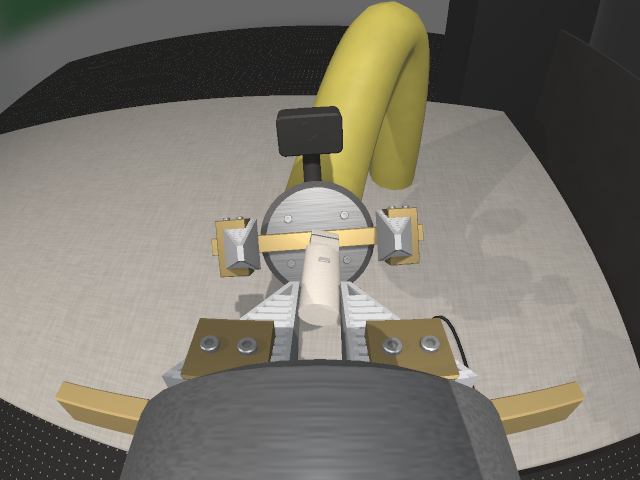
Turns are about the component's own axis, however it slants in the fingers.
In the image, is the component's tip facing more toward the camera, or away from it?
Away
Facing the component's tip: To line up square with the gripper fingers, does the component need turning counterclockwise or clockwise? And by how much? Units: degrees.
Clockwise, 11°
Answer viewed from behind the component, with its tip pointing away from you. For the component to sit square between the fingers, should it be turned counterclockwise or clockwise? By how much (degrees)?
Counterclockwise, 11°
